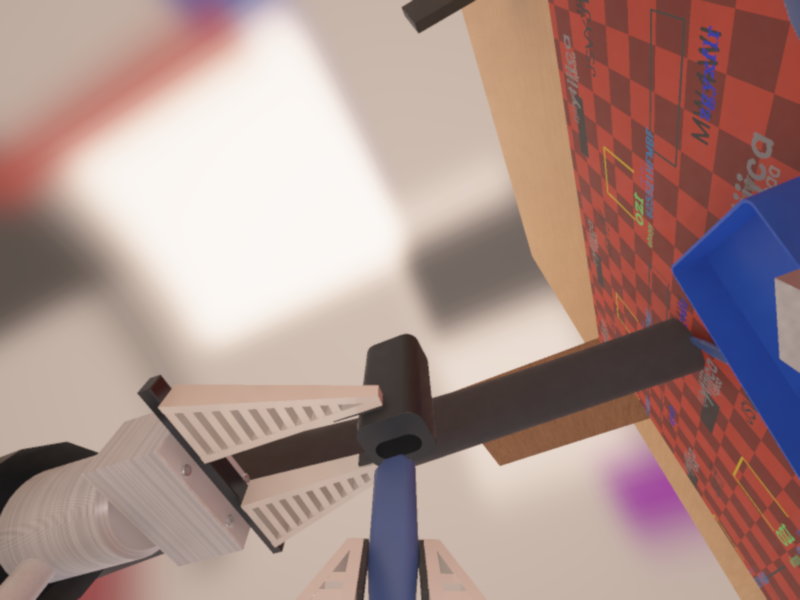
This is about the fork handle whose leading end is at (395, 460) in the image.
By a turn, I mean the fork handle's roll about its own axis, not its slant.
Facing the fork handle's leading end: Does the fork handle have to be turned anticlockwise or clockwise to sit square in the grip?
Anticlockwise
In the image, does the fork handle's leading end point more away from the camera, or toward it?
Away
